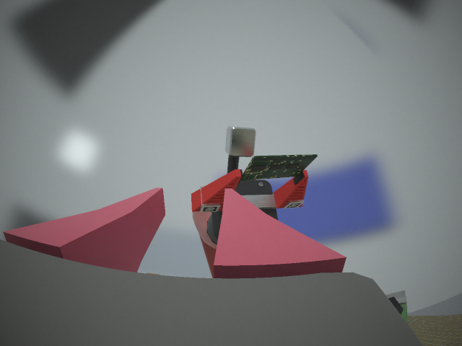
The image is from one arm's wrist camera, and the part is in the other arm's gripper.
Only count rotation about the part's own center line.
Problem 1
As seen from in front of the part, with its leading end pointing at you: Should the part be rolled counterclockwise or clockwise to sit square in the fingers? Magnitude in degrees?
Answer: Clockwise, 4 degrees
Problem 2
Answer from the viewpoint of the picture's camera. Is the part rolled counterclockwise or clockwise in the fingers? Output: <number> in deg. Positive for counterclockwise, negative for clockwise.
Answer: 4
